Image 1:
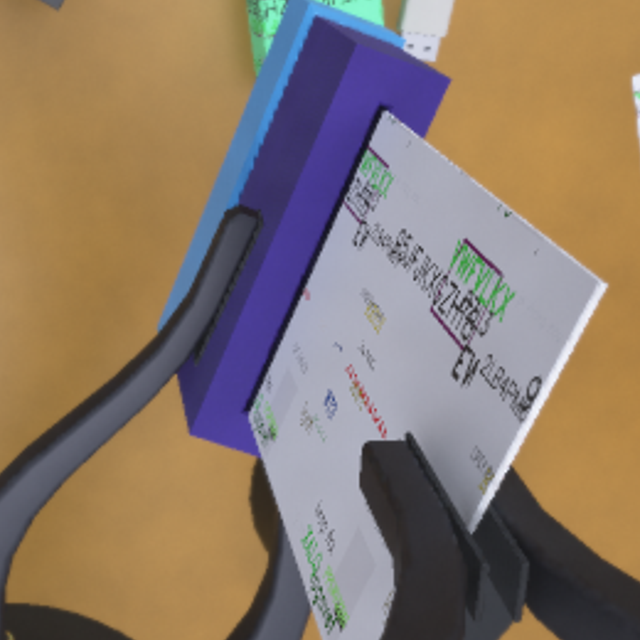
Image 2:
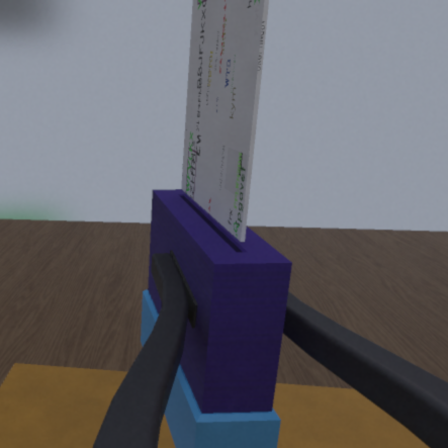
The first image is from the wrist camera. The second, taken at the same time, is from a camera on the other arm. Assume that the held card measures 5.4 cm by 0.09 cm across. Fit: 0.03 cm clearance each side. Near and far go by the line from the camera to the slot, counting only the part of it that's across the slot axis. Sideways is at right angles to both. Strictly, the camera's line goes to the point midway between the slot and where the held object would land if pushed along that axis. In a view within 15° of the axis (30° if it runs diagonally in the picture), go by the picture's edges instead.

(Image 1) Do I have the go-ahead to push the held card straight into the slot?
Yes. It's lined up and straight, so slide it straight in.
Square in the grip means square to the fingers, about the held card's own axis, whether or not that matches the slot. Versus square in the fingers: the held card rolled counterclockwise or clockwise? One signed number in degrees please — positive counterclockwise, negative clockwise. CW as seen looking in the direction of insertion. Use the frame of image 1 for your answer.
-21
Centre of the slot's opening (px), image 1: (312, 267)
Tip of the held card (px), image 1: (315, 271)
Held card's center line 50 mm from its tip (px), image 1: (387, 390)
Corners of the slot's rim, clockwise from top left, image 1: (377, 109), (386, 113), (254, 409), (245, 407)
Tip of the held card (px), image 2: (207, 211)
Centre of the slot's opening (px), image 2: (206, 217)
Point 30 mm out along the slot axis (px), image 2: (215, 99)
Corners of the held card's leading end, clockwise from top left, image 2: (182, 190), (185, 190), (242, 240), (238, 240)
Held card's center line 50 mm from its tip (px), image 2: (223, 2)
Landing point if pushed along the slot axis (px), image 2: (206, 217)
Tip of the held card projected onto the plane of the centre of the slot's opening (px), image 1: (313, 268)
